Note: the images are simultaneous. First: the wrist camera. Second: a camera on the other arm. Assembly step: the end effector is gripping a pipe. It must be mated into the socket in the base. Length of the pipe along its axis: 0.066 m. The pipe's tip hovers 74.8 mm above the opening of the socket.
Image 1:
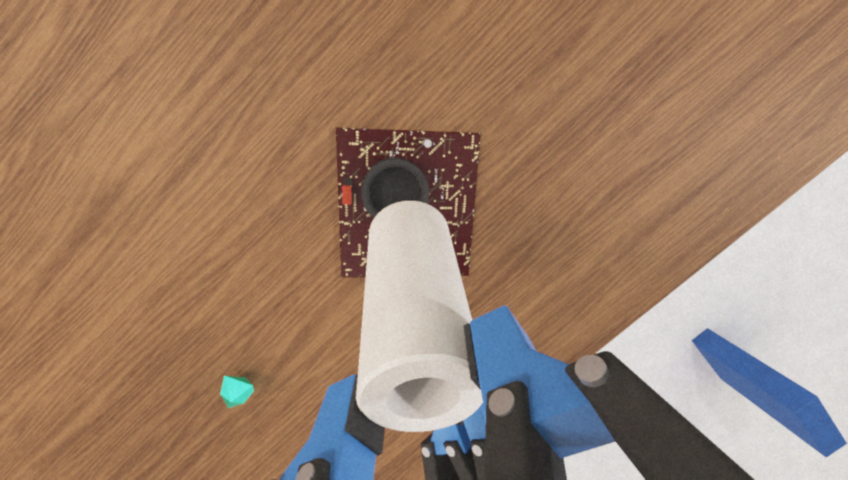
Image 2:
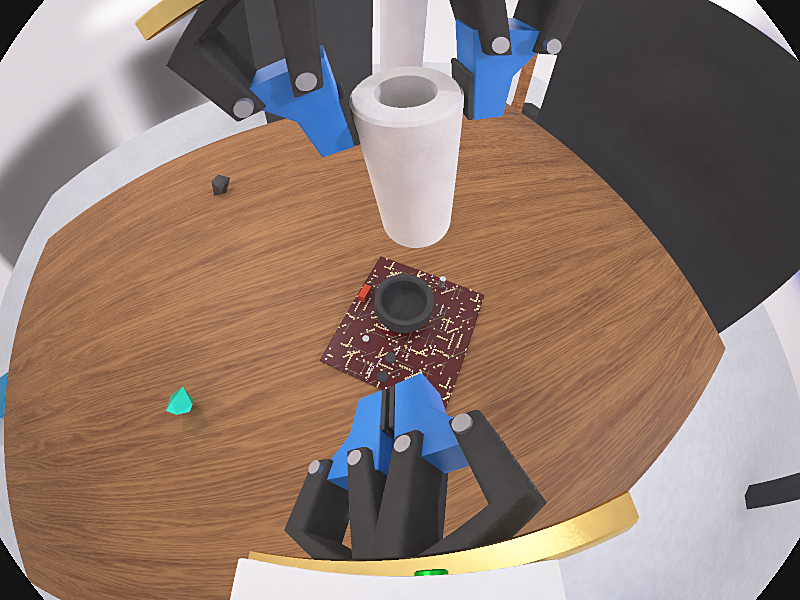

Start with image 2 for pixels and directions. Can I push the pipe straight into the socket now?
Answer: Not yet. Swing the pipe's tail end 5.8 degrees right and 15.7 degrees farther from the camera, pivoting on its tip. Move the pipe 0.0013 m left and 0.0027 m farther from the camera. Then push it straight in.
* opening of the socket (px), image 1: x=395, y=193
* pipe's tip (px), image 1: x=409, y=235
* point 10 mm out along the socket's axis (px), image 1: x=396, y=197
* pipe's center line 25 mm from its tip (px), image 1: x=412, y=279
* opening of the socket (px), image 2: x=404, y=298
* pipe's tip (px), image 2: x=416, y=217
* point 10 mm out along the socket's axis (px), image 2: x=405, y=290
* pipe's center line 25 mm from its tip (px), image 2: x=413, y=183
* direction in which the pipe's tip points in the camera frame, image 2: [0.09, 0.27, 0.96]
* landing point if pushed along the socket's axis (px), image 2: x=405, y=301
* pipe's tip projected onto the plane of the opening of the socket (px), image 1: x=399, y=197
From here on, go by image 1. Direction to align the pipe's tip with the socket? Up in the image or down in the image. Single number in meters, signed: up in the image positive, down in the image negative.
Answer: 0.0023
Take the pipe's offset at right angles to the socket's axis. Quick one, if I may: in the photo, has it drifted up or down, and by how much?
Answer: Down, 2.3 mm
